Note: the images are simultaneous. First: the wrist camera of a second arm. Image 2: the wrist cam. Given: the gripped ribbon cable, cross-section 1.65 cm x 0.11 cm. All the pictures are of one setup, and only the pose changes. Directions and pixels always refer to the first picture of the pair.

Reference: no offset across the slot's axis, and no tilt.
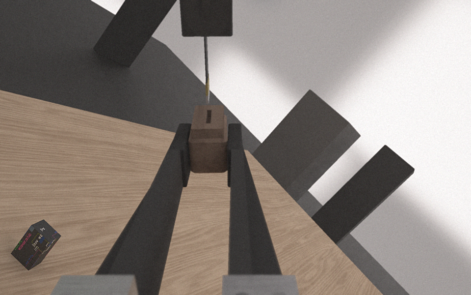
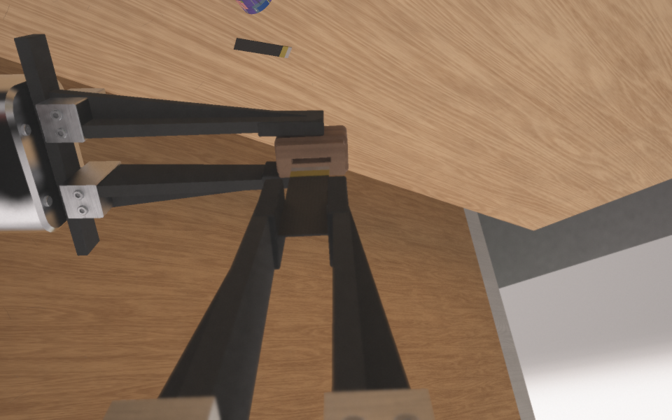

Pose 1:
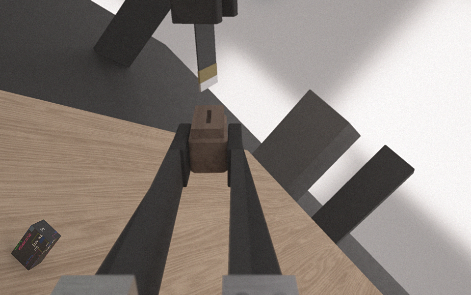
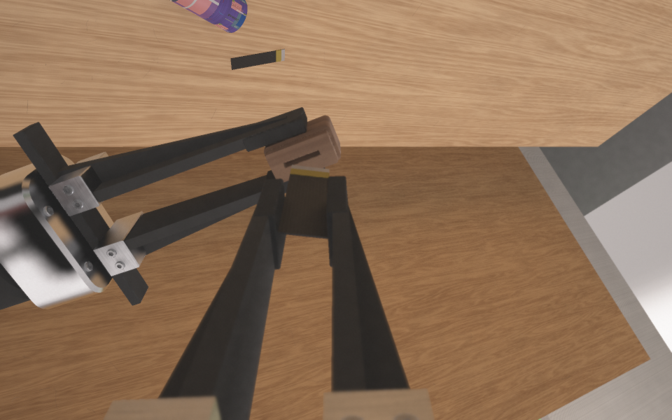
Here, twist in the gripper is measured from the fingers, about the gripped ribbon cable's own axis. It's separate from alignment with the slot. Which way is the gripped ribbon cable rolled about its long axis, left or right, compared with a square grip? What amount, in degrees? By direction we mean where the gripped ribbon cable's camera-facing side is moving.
left, 10°

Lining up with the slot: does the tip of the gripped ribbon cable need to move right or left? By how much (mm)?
left, 0.6 mm

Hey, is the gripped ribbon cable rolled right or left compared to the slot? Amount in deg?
left, 28°

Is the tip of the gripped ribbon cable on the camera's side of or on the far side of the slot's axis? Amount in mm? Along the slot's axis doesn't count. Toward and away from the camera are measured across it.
far side, 4.6 mm

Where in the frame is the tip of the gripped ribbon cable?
(208, 86)

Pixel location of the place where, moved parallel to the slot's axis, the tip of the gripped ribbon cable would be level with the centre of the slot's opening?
(209, 112)

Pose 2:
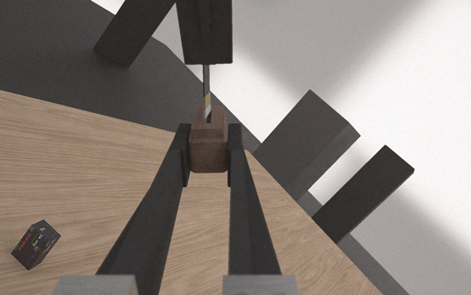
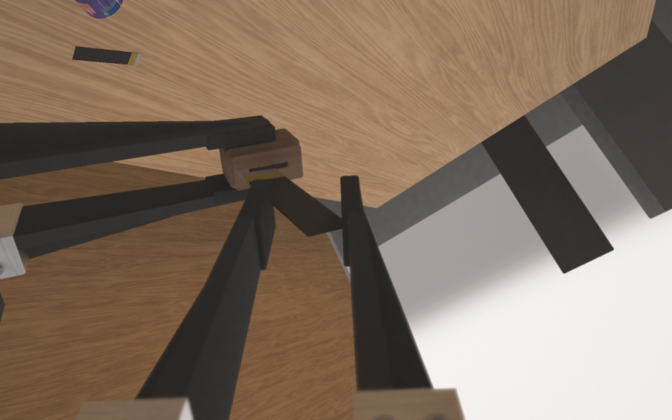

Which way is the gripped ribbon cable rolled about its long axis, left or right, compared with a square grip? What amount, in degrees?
left, 7°

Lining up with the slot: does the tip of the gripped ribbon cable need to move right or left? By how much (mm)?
right, 0.7 mm

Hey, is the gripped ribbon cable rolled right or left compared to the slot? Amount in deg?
left, 6°

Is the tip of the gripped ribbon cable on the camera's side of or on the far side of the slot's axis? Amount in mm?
camera's side, 5.9 mm

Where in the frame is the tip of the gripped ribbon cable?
(207, 114)

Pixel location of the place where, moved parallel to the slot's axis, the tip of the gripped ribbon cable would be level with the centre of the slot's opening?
(207, 120)
